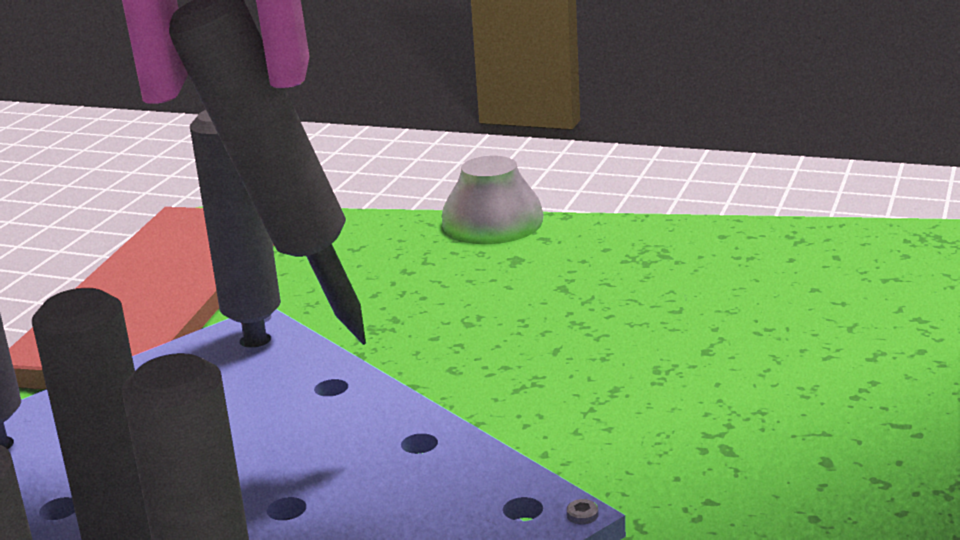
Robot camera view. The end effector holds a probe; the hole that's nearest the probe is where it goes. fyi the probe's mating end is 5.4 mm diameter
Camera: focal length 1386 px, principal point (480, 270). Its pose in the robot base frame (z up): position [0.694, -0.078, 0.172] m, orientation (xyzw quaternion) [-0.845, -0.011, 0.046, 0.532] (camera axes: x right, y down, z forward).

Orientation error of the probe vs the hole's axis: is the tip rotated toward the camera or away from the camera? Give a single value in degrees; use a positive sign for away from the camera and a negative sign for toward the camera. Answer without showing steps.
+0.4

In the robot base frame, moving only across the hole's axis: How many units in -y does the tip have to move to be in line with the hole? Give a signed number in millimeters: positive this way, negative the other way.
-1.9

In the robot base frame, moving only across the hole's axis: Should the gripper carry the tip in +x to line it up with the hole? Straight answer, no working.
Yes

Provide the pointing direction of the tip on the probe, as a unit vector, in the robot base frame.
[0.29, 0.06, -0.96]

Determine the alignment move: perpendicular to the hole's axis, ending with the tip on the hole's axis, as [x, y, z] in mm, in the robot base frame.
[8.5, 1.9, 0.0]

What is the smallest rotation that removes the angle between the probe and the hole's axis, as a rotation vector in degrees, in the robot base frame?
[-3, 17, 0]

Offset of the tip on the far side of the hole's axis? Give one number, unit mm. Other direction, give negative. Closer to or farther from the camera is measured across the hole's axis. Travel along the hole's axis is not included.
-0.4

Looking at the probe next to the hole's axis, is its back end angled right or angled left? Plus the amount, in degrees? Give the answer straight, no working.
Left, 17.1°

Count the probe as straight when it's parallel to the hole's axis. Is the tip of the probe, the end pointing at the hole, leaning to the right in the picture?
Yes

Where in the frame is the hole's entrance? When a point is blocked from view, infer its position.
(419, 443)

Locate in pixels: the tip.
(364, 343)

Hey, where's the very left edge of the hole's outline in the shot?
(400, 445)

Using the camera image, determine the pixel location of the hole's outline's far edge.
(418, 433)

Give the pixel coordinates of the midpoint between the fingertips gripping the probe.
(229, 79)

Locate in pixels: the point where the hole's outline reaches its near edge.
(420, 453)

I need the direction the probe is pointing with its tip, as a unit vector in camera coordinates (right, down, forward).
[0.35, 0.83, 0.44]

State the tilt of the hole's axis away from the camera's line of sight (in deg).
57.6°

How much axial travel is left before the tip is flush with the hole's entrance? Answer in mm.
24.1 mm

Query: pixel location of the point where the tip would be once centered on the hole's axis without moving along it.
(408, 337)

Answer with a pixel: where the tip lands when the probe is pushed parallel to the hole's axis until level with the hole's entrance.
(376, 449)

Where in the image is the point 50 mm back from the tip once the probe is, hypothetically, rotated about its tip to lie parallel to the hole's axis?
(336, 96)
